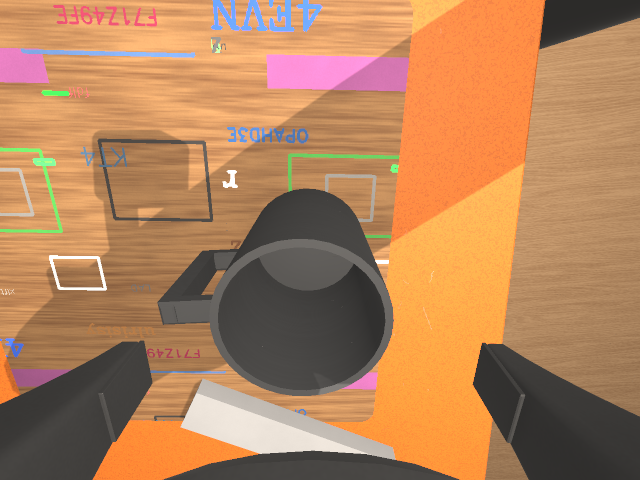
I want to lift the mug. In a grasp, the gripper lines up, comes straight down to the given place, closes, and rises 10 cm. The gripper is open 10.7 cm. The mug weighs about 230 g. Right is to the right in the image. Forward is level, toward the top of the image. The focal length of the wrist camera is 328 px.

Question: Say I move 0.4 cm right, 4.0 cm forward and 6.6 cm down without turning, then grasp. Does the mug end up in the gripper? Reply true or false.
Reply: false
